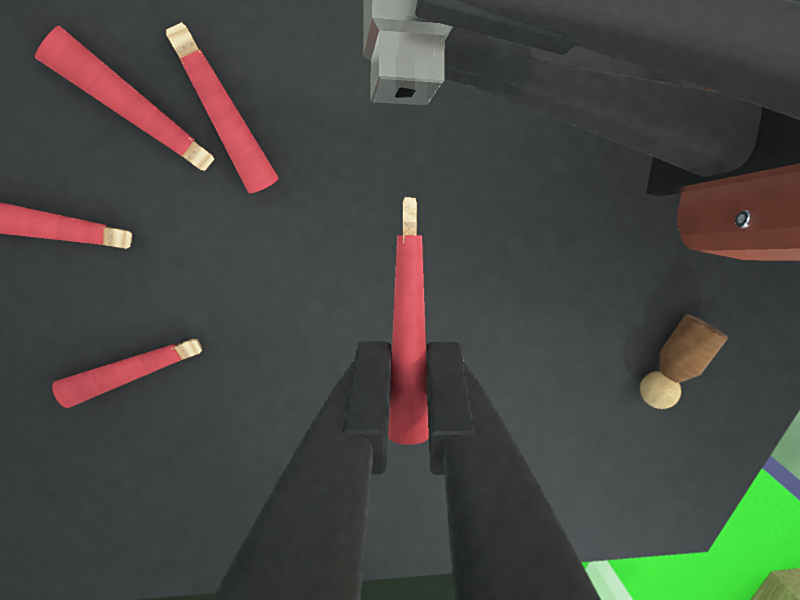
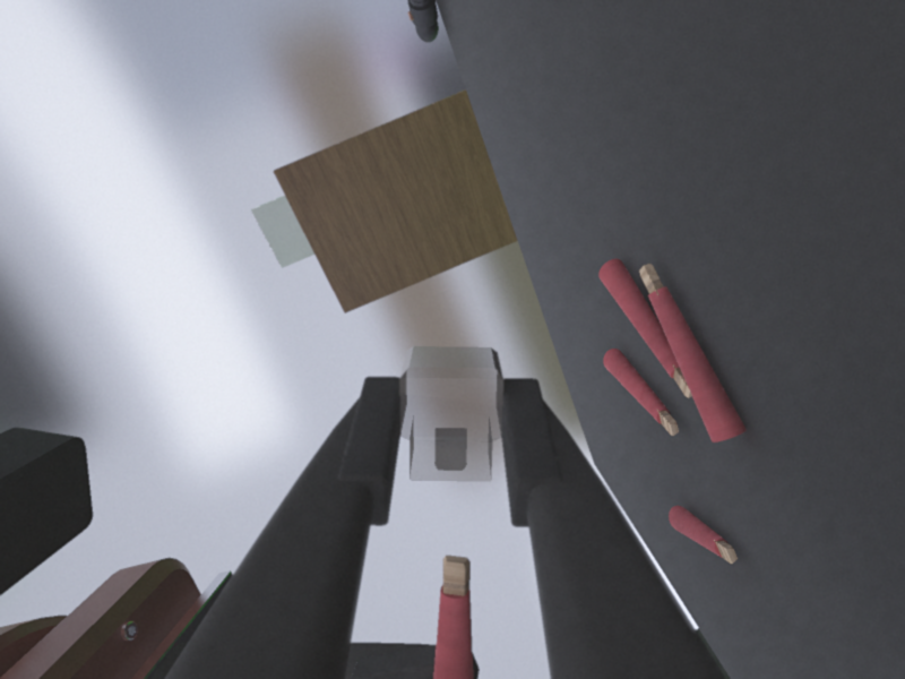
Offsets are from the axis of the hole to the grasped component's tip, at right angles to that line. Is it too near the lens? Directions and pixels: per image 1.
No
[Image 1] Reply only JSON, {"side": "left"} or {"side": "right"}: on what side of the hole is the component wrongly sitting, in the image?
{"side": "right"}
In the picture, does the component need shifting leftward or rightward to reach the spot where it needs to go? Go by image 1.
It needs shifting leftward.
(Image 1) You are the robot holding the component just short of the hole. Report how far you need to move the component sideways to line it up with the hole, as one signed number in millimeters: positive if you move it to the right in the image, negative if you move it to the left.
-1.1 mm
